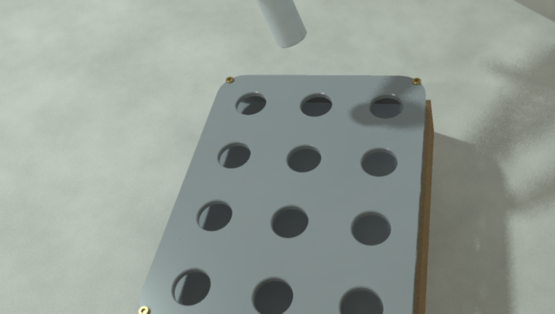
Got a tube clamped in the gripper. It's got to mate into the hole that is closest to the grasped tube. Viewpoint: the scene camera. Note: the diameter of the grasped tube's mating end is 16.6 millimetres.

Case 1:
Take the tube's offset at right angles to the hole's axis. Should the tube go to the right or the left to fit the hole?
It should go to the right.

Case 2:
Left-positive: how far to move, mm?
-6 mm

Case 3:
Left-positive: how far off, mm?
6 mm

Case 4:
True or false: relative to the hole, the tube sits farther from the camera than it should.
True

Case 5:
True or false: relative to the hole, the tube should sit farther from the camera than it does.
False

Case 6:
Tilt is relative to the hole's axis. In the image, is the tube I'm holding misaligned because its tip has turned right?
Yes

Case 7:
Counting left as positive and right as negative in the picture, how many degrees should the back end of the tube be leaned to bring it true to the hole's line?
-12°

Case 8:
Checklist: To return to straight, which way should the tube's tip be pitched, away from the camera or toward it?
The tip should be pitched 15° away from the camera.

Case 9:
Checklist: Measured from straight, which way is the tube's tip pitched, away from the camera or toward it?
The tip is pitched 15° toward the camera.
